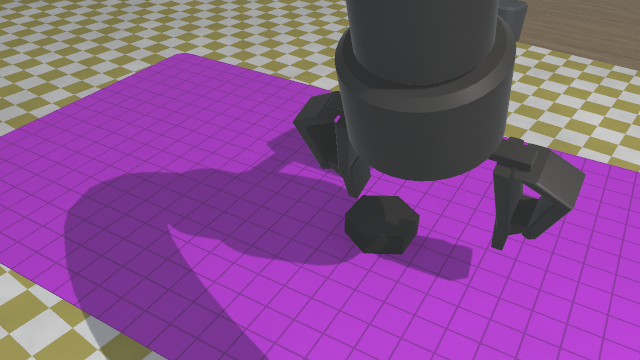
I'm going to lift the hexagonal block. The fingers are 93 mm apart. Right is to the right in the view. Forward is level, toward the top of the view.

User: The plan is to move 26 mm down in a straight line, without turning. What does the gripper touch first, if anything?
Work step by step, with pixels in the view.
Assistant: Path of the gripper's tip: [426, 209] to [422, 238]
Height above the table: 32 mm to 7 mm
After 13 mm, a finger hits the hexagonal block at [348, 210].
Answer: The hexagonal block
